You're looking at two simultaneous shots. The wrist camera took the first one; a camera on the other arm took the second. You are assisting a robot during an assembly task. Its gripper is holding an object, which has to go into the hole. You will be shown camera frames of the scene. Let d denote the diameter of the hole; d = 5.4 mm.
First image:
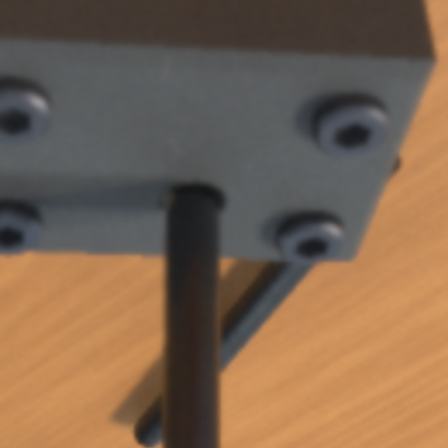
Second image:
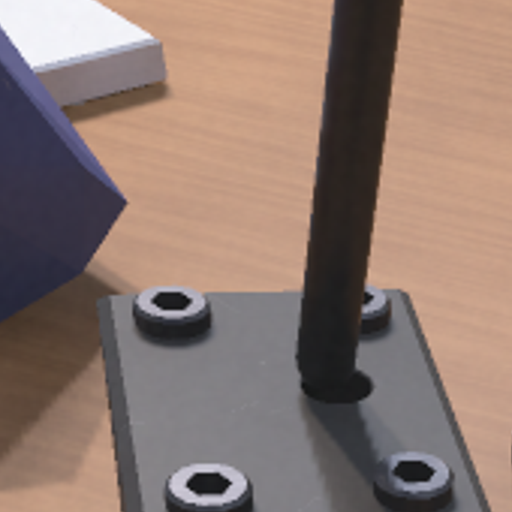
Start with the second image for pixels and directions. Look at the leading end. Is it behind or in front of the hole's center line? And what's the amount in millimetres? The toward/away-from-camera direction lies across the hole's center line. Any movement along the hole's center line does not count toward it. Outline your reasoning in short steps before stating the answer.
The second image: leading end at x=322, y=384, hole at x=336, y=384
The first image: leading end at x=192, y=197, hole at x=193, y=203
Let g be the gap along the axis, d the offset away from the second image's camera, and s the offset to the right in the second image
s ≈ -1.1 mm
In the second image it looks 0.0 mm out along the axis: 0.85 g + 0.53 d = 0.0
In the first image it looks 0.0 mm across the axis (right is positive): 0.95 d - 0.32 s = 0.0
Solving: g = 0.2 mm, d = -0.4 mm
=> In front, 0.4 mm

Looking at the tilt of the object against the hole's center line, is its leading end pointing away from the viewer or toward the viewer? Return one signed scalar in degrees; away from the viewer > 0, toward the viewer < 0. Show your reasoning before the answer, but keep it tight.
If it were straight, the object would be seen about 58° from end-on
It's seen about 57° from end-on
Its rear end leans 58 - 57 = 1° toward the viewer, so its leading end points away from the viewer
=> 1

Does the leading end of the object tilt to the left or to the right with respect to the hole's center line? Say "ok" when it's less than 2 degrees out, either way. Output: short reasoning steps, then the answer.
Leading end at x=322, y=384
30 mm back along its center line: x=366, y=18
If it were straight, that would be at x=313, y=4
The difference has a component of 53.6 px to the right
At about 15.34 px/mm, that's 53.6 / 15.34 = 3.5 mm
Its rear end leans asin(3.5 / 30) = 7° that way, so its leading end points to the left
=> Left
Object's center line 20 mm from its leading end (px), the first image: x=191, y=421
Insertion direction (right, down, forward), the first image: [-0.04, -0.86, 0.51]
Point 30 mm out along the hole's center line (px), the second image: x=329, y=6
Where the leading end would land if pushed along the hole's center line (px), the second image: x=322, y=386
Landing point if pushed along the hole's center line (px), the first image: x=192, y=195
